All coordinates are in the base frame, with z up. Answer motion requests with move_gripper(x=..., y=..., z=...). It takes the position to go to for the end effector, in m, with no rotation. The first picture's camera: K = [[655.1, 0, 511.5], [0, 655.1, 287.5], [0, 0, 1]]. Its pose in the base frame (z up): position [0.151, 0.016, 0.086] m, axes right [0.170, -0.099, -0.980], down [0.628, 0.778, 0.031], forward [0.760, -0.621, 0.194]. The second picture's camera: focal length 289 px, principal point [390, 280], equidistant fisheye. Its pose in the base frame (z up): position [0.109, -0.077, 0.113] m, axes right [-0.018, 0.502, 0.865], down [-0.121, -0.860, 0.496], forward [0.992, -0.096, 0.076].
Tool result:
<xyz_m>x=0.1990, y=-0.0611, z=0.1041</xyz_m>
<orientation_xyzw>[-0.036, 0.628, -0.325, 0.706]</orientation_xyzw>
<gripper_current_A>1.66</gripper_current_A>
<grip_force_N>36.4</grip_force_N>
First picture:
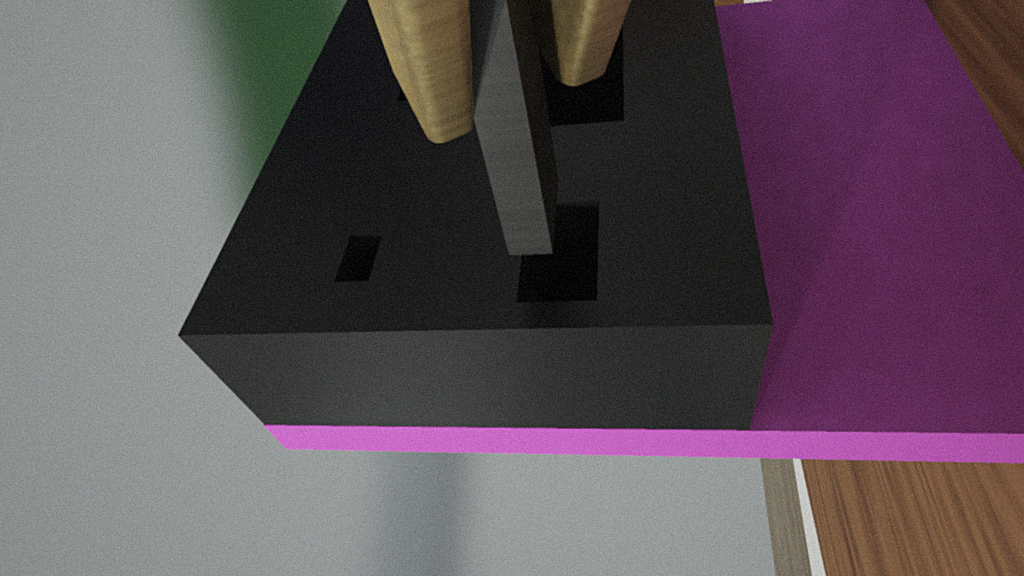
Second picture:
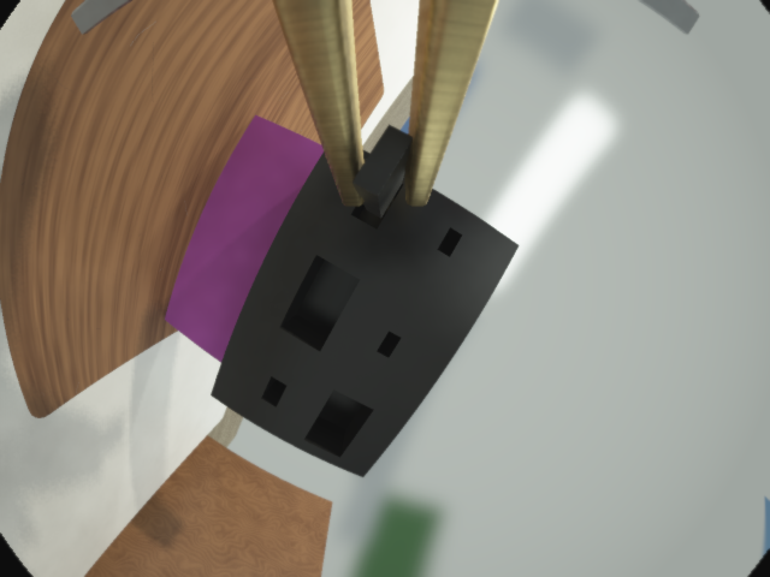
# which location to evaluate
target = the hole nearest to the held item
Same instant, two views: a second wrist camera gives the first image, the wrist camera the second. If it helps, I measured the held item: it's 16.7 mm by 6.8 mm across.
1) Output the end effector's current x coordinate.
0.1990 m
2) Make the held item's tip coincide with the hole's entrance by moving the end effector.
move_gripper(x=0.2082, y=-0.0623, z=0.1012)
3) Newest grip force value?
36.4 N
